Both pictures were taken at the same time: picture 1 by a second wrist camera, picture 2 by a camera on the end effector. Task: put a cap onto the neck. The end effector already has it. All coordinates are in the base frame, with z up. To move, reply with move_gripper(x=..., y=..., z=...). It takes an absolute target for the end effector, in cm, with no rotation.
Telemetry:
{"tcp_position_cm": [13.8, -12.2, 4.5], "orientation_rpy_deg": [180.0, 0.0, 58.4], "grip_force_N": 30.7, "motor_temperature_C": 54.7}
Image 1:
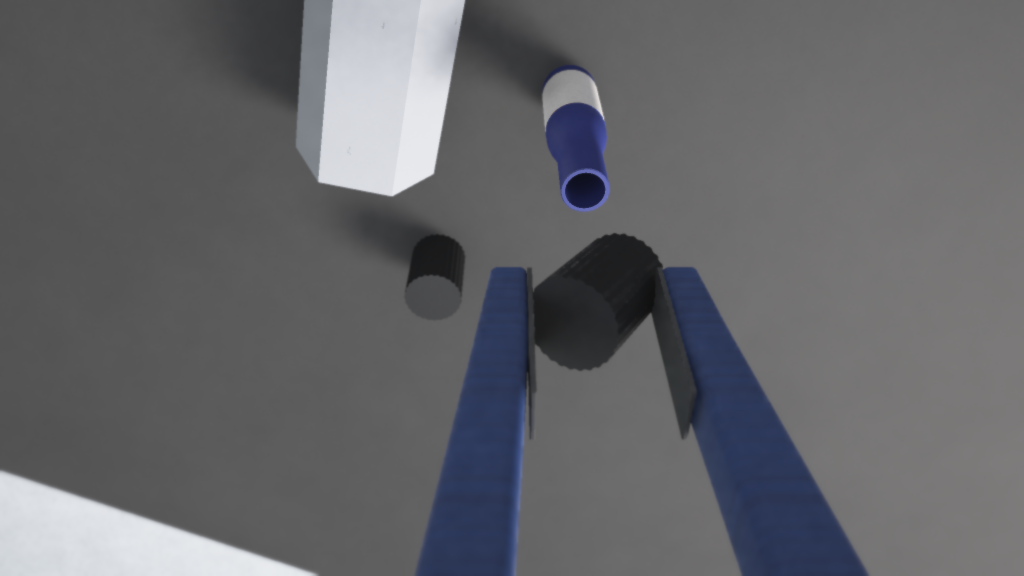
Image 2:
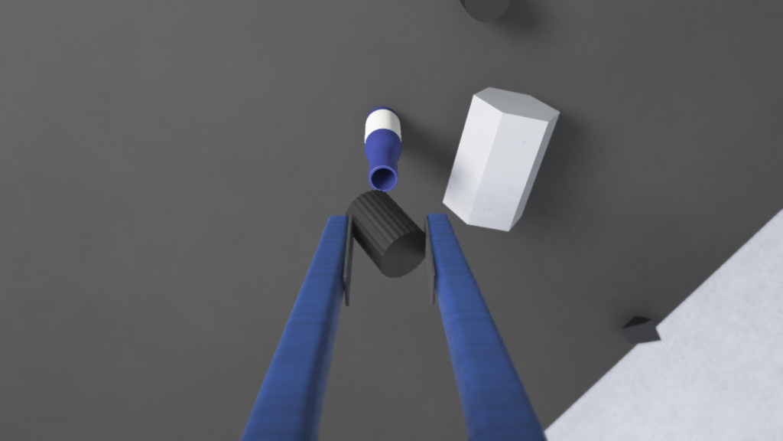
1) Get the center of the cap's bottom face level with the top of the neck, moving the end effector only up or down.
move_gripper(x=13.8, y=-12.2, z=1.8)
